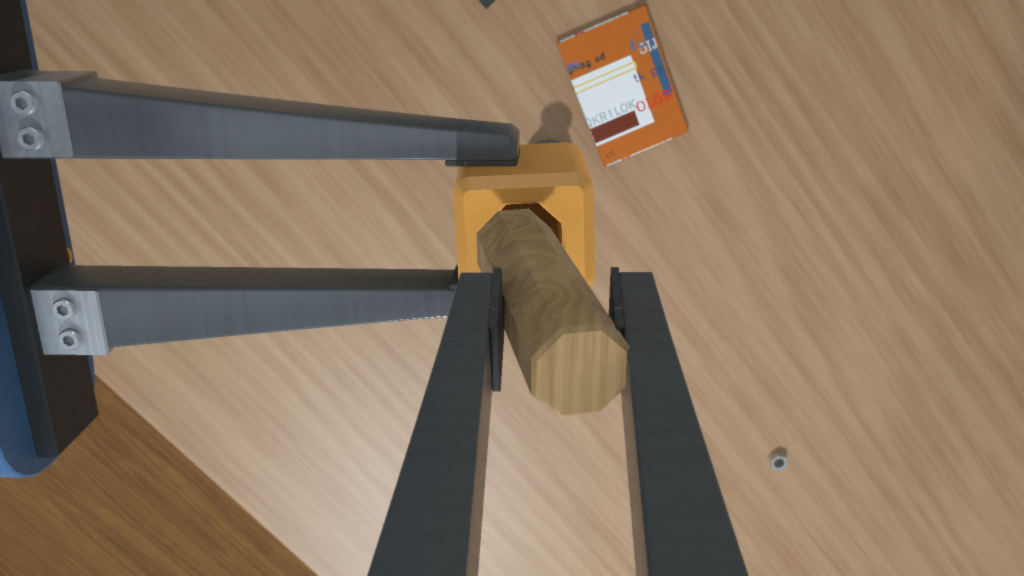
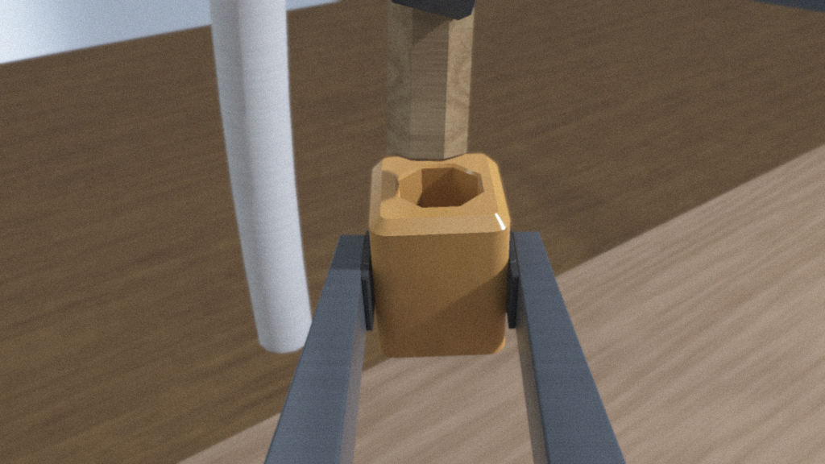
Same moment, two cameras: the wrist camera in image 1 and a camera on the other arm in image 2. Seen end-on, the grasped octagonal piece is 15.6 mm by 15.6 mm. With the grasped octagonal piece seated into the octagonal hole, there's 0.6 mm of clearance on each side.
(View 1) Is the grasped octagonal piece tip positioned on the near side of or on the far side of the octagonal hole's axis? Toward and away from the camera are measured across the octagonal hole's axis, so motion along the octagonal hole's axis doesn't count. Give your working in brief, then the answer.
View 1: tip at (513, 244), octagonal hole at (523, 241)
View 2: tip at (426, 150), octagonal hole at (439, 184)
Let g be the gap along the axis, d the offset away from view 1's camera, and s the offset to the right in view 1
s ≈ -2.3 mm
In view 1 it looks 0.4 mm out along the axis: 0.3 g + 0.95 d + 0.02 s = 0.4
In view 2 it looks 6.8 mm out along the axis: 0.87 g + 0.01 d + 0.5 s = 6.8
Solving: g = 9.2 mm, d = -2.4 mm
Answer: near side
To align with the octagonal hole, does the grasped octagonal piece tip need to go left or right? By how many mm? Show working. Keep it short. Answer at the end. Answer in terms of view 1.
Tip at (513, 244), octagonal hole at (523, 241)
Gap along the axis ≈ 9.2 mm
Pushed straight in, it lands at (513, 231)
Its miss has a component of 10.6 px left
Scale that way ≈ 4.56 px/mm
Offset = 10.6 / 4.56 = 2.3 mm
Answer: right, 2.3 mm
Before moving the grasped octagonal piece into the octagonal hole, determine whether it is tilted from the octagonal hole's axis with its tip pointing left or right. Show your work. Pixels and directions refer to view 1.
Tip at (513, 244)
50 mm back along its center line: (571, 353)
If it were straight, that would be at (513, 340)
The difference has a component of 57.3 px right
At about 6.31 px/mm, that's 57.3 / 6.31 = 9.1 mm
Its rear end leans asin(9.1 / 50) = 10° that way, so its tip points left
Answer: left
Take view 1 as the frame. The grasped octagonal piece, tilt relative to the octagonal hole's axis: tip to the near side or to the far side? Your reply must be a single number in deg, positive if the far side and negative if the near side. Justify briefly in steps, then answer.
Tip at (513, 244)
50 mm back along its center line: (571, 353)
If it were straight, that would be at (513, 340)
The difference has a component of 16.3 px to the far side
At about 5.76 px/mm, that's 16.3 / 5.76 = 2.8 mm
Its rear end leans asin(2.8 / 50) = 3° that way, so its tip points to the near side
Answer: -3
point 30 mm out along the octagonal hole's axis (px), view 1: (526, 289)
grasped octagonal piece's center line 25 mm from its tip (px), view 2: (430, 20)
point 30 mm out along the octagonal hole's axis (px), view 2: (436, 44)
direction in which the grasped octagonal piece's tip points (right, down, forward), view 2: [-0.02, 0.92, 0.39]
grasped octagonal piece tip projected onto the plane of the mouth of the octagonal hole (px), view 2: (427, 190)
